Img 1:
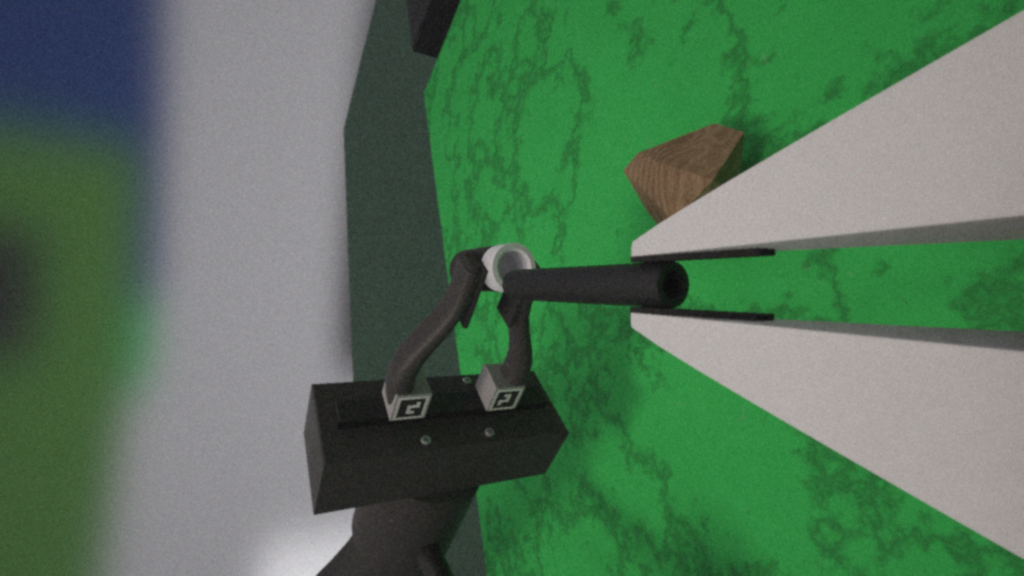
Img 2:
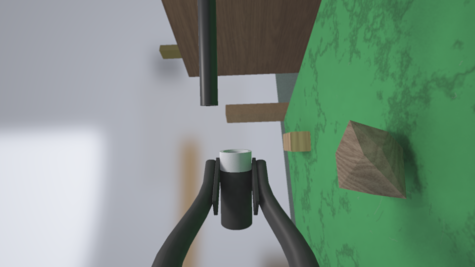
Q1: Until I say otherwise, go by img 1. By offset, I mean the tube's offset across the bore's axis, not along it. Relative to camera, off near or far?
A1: Near
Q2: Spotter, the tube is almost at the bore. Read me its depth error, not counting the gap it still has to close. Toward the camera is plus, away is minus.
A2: +15.4 mm
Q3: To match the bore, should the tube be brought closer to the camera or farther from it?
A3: Farther
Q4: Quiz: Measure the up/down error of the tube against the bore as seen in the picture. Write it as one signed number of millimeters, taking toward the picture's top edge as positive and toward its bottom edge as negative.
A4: -6.4 mm
